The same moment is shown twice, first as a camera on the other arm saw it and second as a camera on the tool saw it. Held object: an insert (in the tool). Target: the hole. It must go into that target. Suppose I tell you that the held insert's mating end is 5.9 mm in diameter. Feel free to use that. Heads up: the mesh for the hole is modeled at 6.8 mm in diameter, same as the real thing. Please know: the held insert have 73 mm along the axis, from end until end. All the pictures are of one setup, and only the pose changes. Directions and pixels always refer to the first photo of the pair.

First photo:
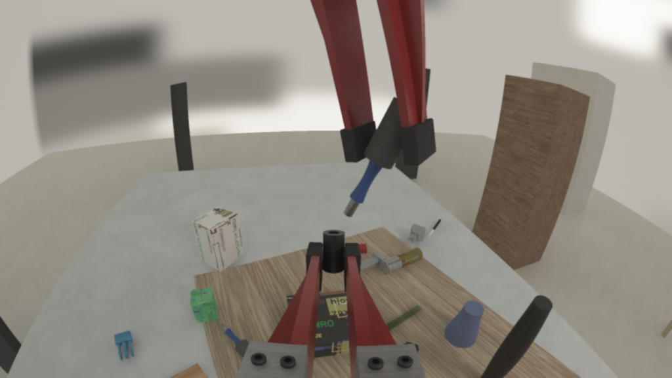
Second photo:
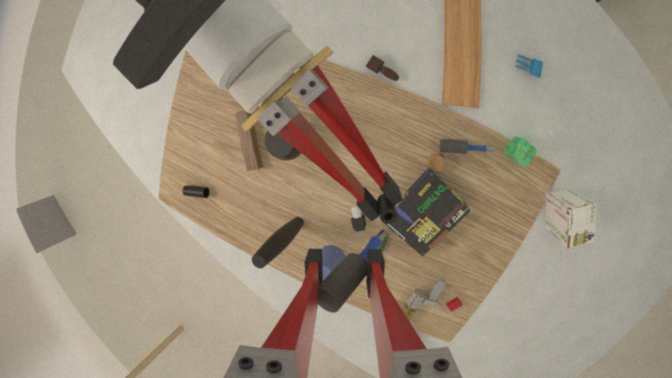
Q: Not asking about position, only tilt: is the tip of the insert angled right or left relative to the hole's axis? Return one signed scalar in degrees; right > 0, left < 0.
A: -24.1
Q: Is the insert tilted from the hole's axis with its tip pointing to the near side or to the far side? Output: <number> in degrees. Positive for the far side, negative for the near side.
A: 20.2
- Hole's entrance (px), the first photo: (333,232)
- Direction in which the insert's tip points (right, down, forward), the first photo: [-0.42, 0.81, 0.42]

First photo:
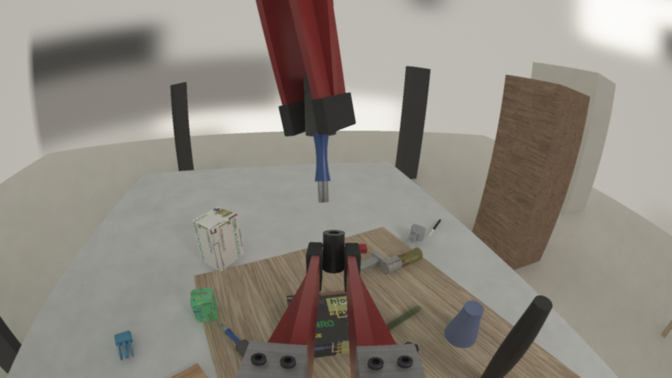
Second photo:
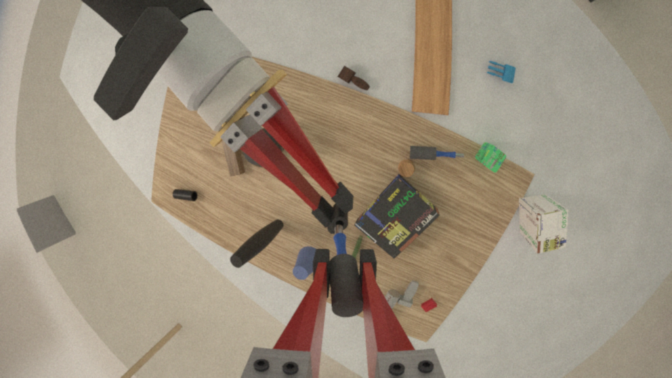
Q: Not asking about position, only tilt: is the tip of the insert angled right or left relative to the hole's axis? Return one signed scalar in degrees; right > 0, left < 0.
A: 3.3
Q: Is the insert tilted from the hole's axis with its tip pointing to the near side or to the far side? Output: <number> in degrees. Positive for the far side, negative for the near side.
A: -4.1
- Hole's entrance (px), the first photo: (333,232)
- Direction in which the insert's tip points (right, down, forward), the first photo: [0.04, 1.00, 0.05]

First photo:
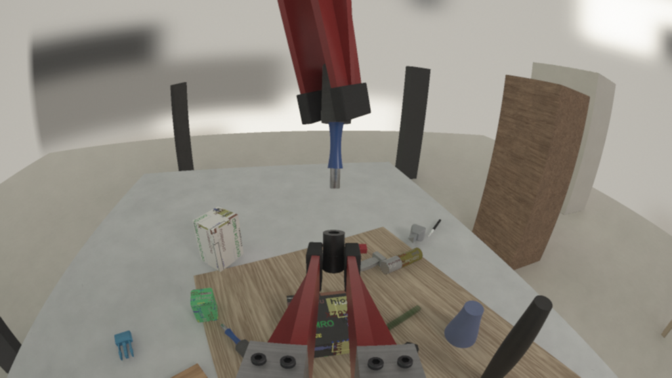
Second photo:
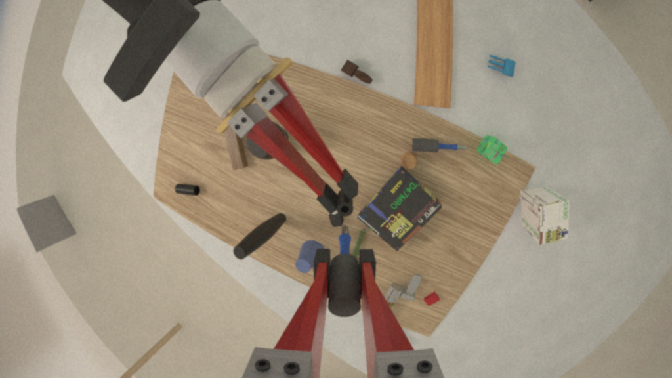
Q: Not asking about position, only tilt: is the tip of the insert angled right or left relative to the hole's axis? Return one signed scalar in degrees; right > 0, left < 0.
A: 0.0
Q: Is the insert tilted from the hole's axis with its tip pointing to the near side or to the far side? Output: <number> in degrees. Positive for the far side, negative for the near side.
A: 0.0
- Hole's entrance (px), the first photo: (333,232)
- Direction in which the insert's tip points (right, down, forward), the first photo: [-0.02, 0.99, 0.12]

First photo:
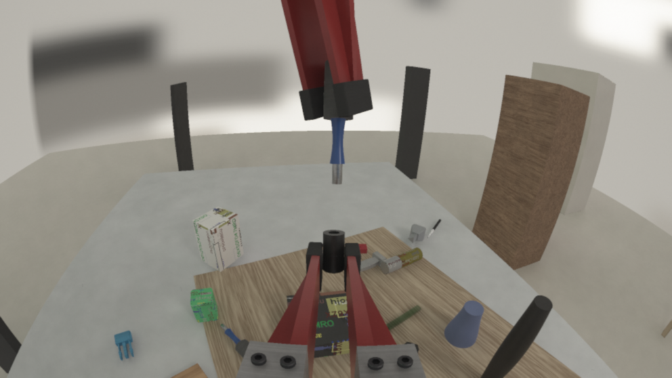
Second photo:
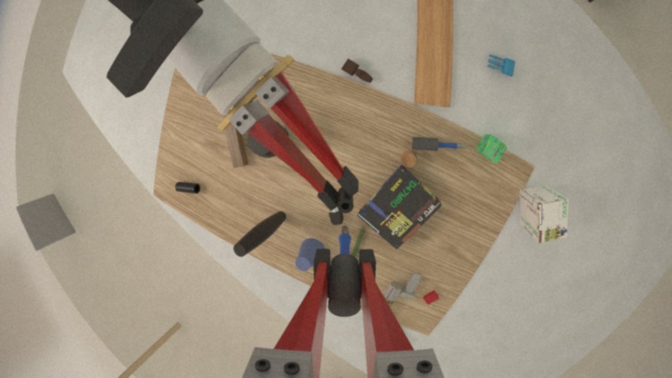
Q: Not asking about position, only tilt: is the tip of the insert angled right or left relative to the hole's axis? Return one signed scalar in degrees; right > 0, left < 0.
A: 0.0
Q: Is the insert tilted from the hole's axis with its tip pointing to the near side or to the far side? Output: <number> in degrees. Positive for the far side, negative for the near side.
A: 0.0
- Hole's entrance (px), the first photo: (333,232)
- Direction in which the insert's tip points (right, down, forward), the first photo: [-0.02, 0.99, 0.12]

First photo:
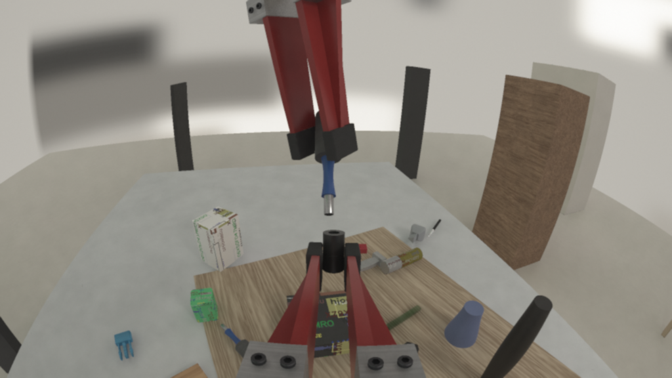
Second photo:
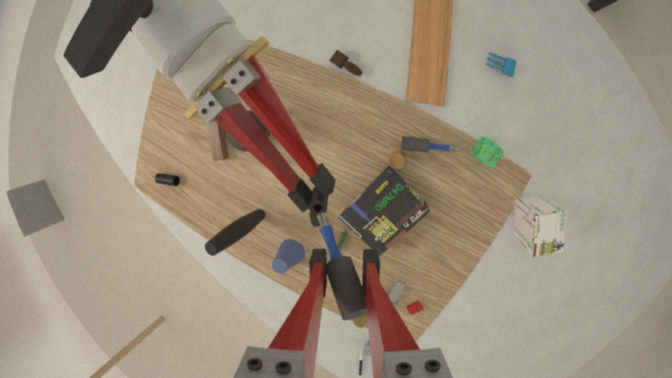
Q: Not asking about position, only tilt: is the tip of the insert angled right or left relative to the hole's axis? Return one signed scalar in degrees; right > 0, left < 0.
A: 2.0
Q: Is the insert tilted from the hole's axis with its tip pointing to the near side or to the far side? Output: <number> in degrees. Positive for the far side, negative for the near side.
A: -29.1
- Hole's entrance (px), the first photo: (333,232)
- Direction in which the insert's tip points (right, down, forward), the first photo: [0.03, 0.92, -0.38]
